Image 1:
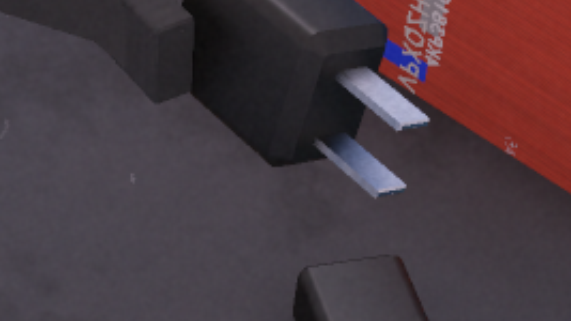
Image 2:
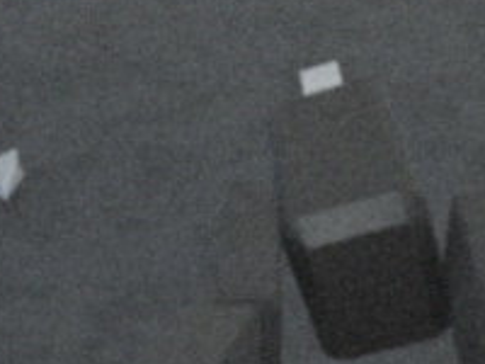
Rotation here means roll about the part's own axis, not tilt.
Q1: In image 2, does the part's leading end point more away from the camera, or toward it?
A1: away

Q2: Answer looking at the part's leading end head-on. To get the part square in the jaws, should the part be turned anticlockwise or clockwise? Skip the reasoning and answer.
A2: anticlockwise

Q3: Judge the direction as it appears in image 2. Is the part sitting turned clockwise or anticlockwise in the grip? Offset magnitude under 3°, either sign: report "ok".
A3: anticlockwise

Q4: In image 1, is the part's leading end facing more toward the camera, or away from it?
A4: toward
